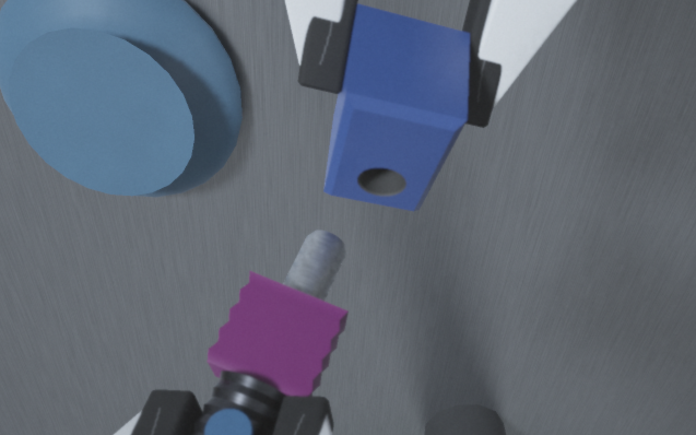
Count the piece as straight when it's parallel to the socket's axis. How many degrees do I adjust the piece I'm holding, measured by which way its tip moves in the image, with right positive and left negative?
-17°
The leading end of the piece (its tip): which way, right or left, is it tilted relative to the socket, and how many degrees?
Right, 17°
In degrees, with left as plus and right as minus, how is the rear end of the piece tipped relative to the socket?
+17°
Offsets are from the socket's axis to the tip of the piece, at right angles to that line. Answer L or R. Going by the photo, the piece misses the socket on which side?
L
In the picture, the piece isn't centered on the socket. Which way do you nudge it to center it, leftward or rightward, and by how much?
Rightward, 7.8 mm
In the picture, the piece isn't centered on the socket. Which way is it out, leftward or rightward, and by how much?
Leftward, 7.8 mm
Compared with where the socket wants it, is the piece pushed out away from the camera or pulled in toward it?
Pushed out
